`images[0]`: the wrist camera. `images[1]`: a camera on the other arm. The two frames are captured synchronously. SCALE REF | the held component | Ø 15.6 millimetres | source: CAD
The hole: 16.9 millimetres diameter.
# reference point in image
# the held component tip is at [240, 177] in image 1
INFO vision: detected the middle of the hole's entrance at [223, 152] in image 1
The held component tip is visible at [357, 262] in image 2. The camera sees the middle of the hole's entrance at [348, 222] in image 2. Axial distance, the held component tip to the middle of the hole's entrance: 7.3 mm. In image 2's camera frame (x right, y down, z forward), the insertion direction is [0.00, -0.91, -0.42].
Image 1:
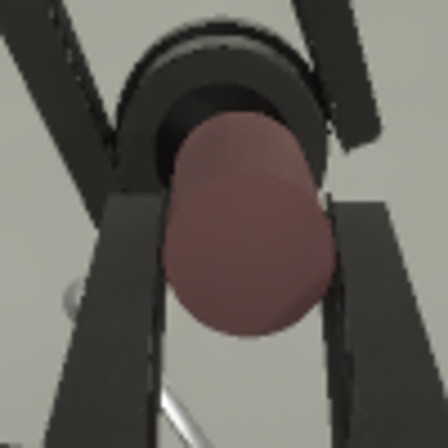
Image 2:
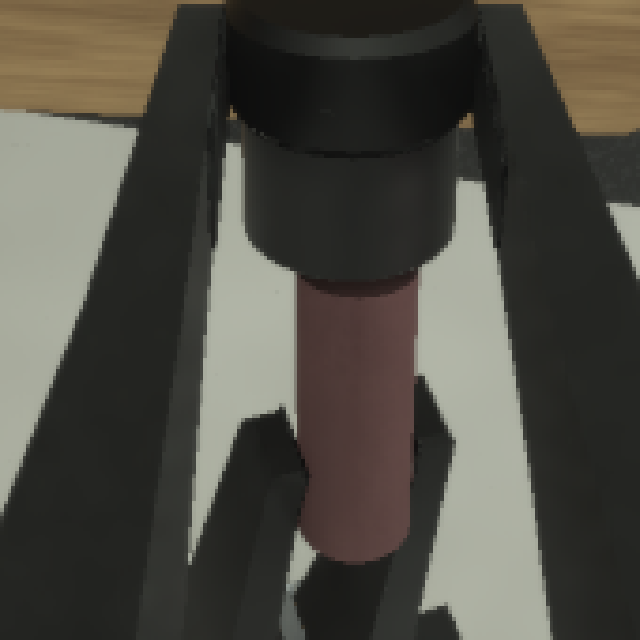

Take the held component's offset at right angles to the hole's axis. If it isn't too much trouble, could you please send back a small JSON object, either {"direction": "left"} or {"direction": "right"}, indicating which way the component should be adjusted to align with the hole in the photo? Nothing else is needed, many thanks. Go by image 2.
{"direction": "left"}
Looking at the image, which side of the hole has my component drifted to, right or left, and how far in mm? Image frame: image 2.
Right, 1.2 mm
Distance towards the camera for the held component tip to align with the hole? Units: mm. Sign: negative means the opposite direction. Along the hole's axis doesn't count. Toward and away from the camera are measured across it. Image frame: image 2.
2.5
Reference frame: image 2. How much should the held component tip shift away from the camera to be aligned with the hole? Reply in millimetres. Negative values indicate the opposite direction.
-2.5
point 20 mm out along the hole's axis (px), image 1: [224, 180]
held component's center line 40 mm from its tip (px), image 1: [248, 250]
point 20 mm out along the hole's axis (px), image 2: [347, 356]
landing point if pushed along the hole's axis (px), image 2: [358, 212]
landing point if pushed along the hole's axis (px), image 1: [239, 167]
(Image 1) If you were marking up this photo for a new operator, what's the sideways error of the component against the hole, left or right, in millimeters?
Right, 2.0 mm
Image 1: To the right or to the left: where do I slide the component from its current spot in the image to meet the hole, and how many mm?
To the left, 2.0 mm
